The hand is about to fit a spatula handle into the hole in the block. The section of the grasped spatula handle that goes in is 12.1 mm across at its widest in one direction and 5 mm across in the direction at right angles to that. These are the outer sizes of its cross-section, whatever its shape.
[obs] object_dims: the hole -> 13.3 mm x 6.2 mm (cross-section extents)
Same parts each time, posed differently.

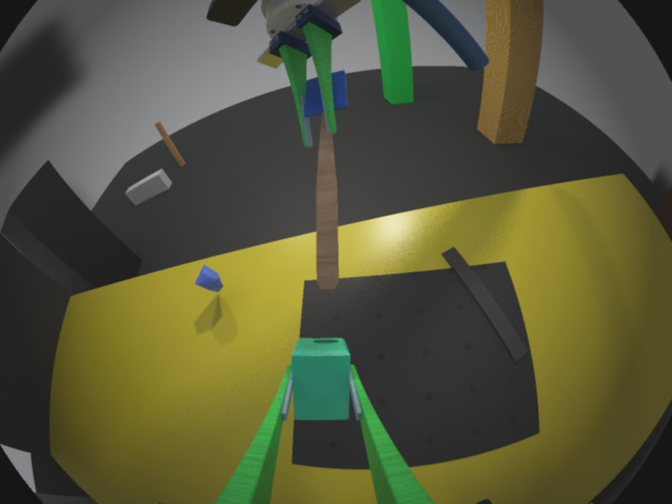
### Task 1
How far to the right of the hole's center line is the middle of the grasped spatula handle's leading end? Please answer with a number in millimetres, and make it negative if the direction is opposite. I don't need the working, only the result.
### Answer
0.9
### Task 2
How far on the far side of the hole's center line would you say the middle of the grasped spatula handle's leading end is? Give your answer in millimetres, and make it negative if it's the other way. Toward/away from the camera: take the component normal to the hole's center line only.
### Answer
1.7
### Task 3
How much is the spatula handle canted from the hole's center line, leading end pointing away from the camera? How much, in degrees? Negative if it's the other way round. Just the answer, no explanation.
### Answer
-2.7
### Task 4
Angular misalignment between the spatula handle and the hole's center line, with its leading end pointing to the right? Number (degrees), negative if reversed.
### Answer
0.4
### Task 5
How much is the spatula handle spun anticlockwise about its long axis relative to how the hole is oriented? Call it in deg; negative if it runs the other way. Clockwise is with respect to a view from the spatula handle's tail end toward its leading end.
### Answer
-22.4
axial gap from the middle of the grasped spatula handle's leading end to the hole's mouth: 27.7 mm

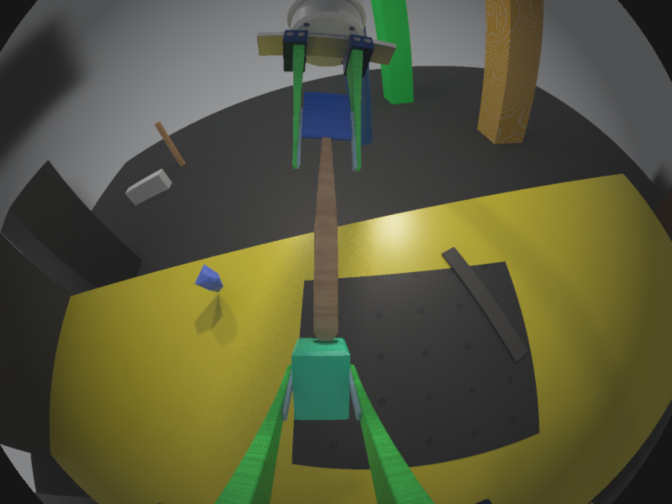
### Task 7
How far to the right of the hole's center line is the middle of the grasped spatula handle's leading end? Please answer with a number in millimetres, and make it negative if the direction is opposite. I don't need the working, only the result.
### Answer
-0.1
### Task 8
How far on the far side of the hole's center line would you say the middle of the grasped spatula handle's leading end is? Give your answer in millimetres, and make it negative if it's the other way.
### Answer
-4.8
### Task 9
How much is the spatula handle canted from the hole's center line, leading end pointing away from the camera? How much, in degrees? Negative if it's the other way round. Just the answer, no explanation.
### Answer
-3.1
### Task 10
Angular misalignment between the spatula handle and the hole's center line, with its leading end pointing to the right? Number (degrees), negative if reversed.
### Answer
-0.3
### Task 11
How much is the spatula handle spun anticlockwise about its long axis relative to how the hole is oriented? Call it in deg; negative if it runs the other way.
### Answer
4.9
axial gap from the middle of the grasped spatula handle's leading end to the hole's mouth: 2.1 mm

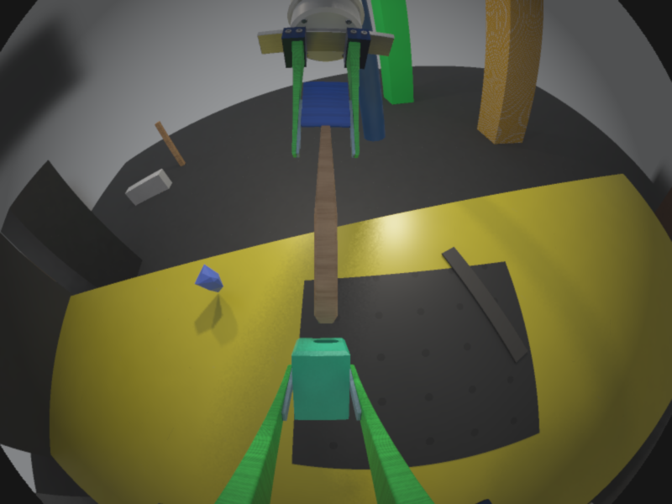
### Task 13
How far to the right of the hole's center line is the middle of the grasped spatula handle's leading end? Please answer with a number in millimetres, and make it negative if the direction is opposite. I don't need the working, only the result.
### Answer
0.0
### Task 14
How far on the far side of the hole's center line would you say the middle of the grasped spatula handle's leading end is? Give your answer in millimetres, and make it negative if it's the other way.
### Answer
0.0
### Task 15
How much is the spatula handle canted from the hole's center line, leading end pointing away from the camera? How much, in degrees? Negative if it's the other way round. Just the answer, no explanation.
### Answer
0.0
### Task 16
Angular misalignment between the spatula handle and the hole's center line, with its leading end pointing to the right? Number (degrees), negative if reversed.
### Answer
0.0
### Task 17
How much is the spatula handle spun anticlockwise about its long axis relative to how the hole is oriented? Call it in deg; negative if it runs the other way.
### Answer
0.0
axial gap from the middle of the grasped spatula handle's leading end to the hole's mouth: 10.1 mm
